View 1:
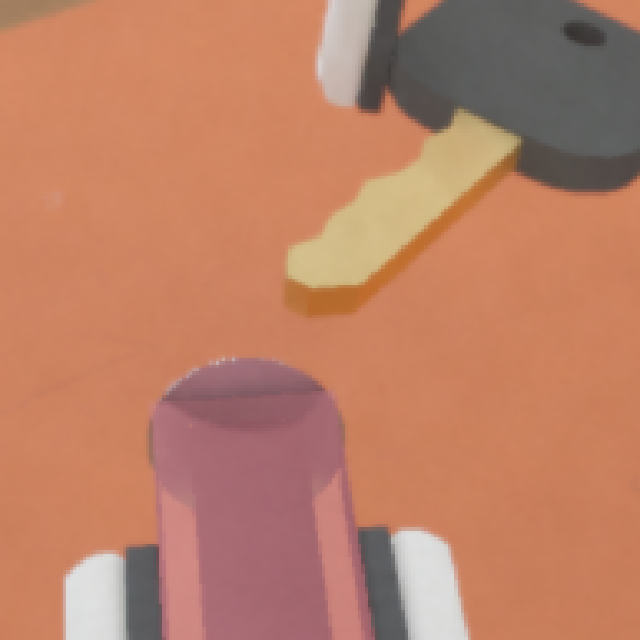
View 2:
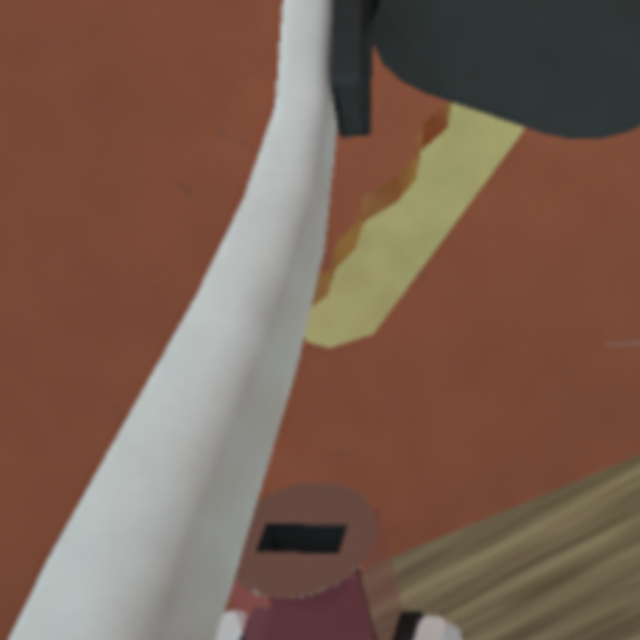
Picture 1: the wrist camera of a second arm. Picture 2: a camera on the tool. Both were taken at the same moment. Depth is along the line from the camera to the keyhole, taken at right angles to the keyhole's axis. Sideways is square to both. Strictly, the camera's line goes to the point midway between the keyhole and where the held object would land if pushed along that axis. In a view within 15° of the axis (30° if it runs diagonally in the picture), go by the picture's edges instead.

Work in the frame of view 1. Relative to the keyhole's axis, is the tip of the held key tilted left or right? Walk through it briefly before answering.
Tip at [297, 296]
50 mm back along its center line: [588, 45]
If it were straight, that would be at [255, 8]
The difference has a component of 321.8 px right
At about 11.33 px/mm, that's 321.8 / 11.33 = 28.4 mm
Its rear end leans asin(28.4 / 50) = 35° that way, so its tip points left
Final answer: left
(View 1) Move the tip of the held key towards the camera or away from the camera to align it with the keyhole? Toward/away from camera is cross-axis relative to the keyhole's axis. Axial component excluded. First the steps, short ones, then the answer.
View 1: tip at [297, 296], keyhole at [247, 442]
View 2: tip at [318, 331], keyhole at [302, 538]
Let g be the gap along the axis, d the offset away from view 1's camera, and s the offset to the right in view 1
s ≈ 4.7 mm
In view 1 it looks 10.2 mm out along the axis: 0.56 g - 0.83 d + 0.02 s = 10.2
In view 2 it looks 15.5 mm out along the axis: 0.68 g + 0.64 d - 0.35 s = 15.5
Solving: g = 22.4 mm, d = 3.0 mm
Final answer: towards
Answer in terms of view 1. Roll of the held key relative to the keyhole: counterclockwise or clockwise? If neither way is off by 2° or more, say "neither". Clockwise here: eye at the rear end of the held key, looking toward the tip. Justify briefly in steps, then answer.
Across its tip, its midline runs from [285, 290] to [309, 303]
Matched to the keyhole, that would run from [285, 293] to [309, 300]
So it's rolled about 13° counterclockwise
Final answer: counterclockwise
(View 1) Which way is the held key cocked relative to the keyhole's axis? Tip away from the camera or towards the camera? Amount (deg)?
3° towards
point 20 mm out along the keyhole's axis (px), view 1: [230, 286]
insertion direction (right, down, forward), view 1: [0.20, 0.62, -0.76]
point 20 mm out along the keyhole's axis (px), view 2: [257, 376]
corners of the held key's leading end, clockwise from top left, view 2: [307, 315], [331, 321], [329, 347], [305, 341]
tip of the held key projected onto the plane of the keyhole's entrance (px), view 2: [363, 515]
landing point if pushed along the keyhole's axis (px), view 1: [322, 471]
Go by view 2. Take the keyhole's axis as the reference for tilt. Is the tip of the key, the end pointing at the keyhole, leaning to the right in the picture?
No
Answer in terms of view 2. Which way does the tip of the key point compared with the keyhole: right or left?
Left
